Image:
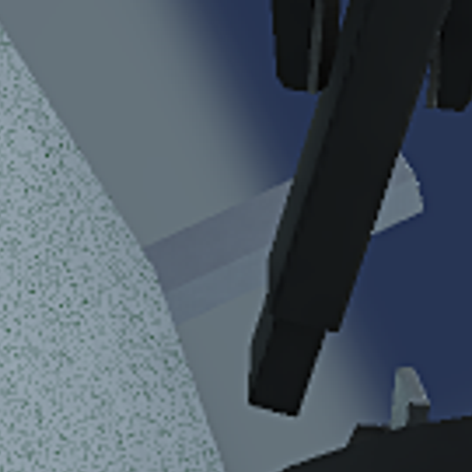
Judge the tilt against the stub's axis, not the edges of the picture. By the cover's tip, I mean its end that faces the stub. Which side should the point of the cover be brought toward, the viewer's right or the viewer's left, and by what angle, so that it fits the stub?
The viewer's right, 12°

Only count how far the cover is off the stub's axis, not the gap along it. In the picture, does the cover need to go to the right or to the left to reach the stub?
It needs to go to the right.

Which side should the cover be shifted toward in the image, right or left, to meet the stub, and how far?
Right, 23 mm

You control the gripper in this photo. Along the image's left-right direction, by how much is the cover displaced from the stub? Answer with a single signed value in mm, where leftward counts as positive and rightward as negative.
+23 mm

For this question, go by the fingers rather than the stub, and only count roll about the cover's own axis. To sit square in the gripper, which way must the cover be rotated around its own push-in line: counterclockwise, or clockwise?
It must be rotated clockwise, by 18 degrees.

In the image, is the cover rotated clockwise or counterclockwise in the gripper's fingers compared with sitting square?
counterclockwise

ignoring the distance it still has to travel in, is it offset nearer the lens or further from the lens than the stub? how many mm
nearer the lens, 15 mm

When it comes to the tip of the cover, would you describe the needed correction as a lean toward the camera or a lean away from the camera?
Toward
